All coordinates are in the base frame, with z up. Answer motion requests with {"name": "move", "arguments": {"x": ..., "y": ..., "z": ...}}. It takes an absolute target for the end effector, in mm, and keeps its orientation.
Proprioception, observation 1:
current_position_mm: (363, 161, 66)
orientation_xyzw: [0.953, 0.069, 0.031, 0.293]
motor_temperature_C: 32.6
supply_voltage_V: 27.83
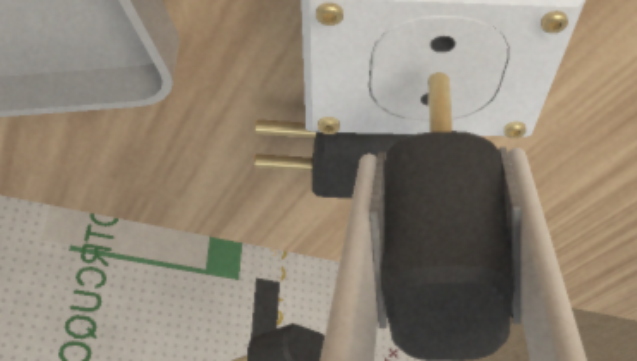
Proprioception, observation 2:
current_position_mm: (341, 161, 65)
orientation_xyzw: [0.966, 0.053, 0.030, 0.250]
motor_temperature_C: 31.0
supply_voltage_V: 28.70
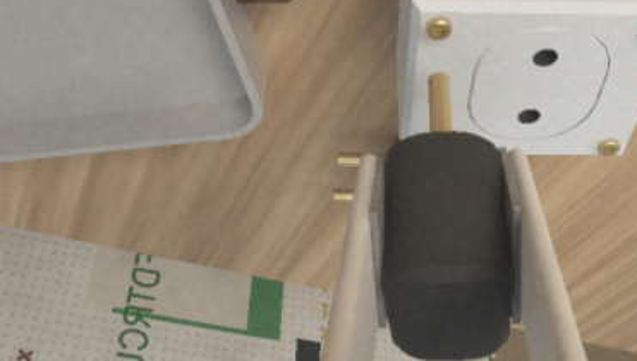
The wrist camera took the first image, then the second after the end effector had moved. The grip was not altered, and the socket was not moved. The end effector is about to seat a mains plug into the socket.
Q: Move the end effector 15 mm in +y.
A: {"name": "move", "arguments": {"x": 341, "y": 176, "z": 65}}
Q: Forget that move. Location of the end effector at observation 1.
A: (363, 161, 66)
